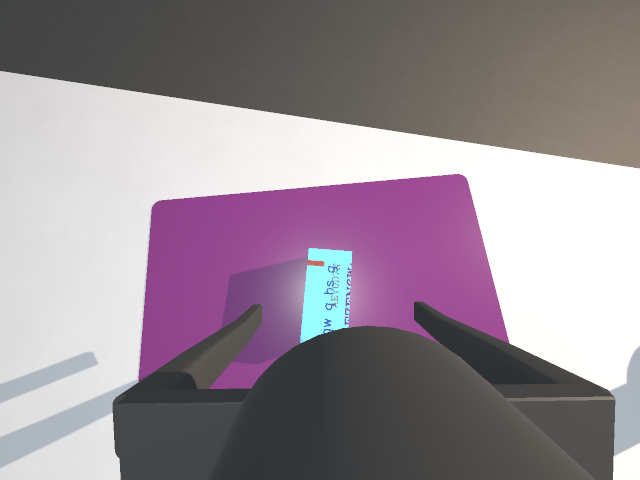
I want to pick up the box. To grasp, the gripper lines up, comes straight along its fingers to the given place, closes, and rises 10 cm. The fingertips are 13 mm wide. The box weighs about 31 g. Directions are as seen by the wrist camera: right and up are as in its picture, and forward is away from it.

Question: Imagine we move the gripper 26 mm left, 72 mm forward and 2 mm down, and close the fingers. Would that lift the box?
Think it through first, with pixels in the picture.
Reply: Open fingertips: (253, 292) and (356, 290)
Their height above the table: 12 mm
Way in: clear.
The fingers overlap it by 32 mm from their tips.
Width at the pads: 38 mm
Once gripped, the pads press on it head-on.
Weight: about 31 g
Center of mass: (326, 294)
The pads can hold that.
Answer: Yes
